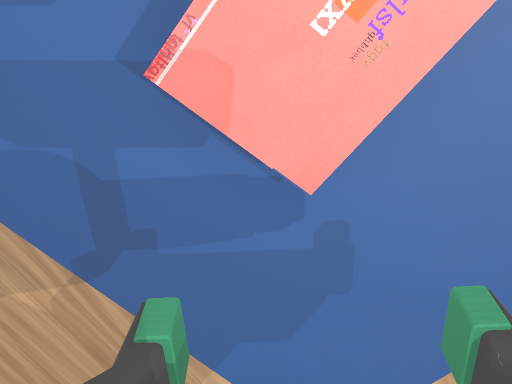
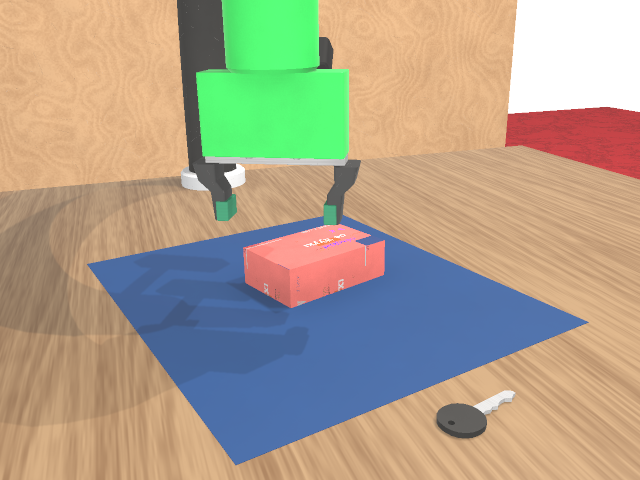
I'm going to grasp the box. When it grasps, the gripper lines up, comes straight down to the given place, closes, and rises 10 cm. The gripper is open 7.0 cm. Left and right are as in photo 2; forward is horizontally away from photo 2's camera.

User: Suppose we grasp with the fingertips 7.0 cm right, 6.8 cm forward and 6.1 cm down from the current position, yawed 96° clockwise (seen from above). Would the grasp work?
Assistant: No
